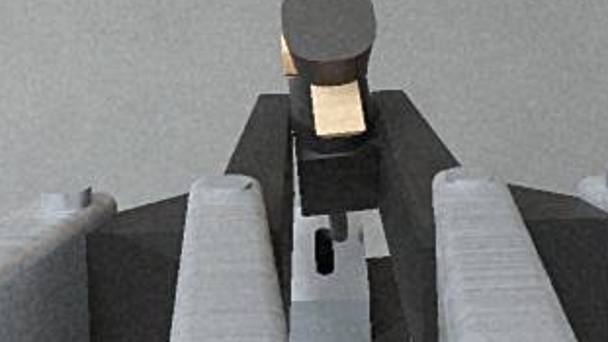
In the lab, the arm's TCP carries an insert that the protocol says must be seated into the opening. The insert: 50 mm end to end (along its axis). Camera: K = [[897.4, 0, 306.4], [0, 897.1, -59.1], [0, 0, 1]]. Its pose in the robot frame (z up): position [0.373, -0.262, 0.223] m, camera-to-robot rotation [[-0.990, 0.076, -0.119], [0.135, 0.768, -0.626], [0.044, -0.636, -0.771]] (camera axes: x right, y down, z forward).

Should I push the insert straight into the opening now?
Not yet. Swing the insert's back end 21° away from the viewer, pivoting on its leading end. Twist it 4° clockwise, as seen from its back end. Shift the insert 2.2 mm to the left and 3.3 mm toward the viewer. Then guide it straight in.
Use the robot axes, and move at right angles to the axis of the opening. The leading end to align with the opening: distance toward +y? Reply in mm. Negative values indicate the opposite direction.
2.6
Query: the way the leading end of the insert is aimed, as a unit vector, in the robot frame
[-0.07, 0.11, -0.99]
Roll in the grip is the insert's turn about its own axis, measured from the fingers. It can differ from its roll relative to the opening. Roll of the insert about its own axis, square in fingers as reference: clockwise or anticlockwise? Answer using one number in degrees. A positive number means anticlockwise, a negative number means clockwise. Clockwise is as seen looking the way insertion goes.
4
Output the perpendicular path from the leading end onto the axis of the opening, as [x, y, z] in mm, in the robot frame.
[2.7, 2.6, 1.3]
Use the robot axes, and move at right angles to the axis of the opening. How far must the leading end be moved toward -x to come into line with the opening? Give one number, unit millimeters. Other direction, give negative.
-2.7
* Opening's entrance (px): [324, 250]
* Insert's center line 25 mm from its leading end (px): [332, 129]
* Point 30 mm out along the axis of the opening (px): [319, 98]
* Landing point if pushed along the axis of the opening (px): [337, 236]
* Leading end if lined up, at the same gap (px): [323, 228]
